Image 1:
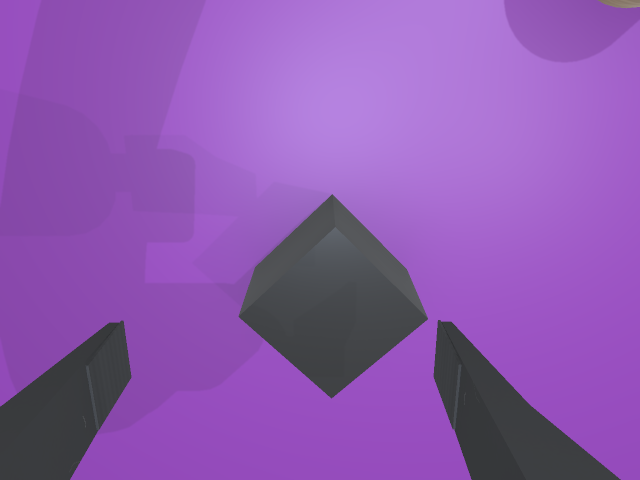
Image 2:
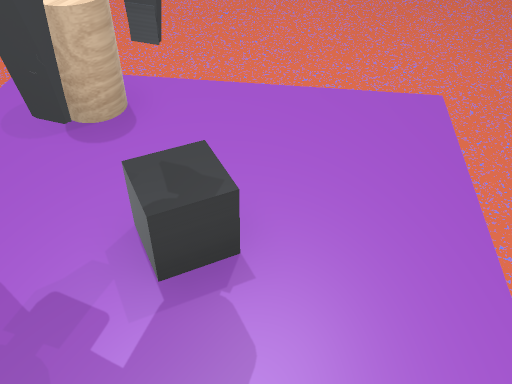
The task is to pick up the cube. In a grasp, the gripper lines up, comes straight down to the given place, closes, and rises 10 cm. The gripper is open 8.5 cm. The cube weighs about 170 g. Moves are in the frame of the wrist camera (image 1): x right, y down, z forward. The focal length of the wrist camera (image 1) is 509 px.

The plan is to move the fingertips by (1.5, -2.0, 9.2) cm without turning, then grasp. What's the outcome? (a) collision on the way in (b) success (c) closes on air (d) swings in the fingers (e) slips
e

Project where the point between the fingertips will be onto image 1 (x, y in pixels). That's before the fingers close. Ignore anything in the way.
(328, 262)

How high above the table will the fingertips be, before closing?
3.3 cm
